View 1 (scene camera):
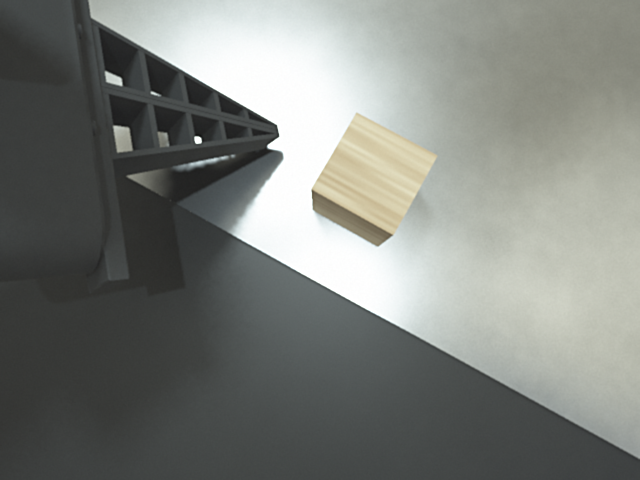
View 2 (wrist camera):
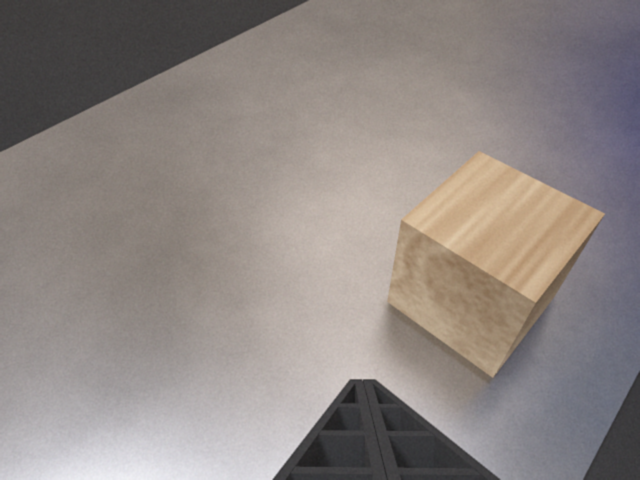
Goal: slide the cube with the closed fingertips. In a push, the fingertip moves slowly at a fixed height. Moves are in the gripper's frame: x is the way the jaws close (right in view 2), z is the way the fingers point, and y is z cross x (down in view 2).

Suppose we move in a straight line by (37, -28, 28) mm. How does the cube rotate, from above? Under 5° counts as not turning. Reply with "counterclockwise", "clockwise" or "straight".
straight
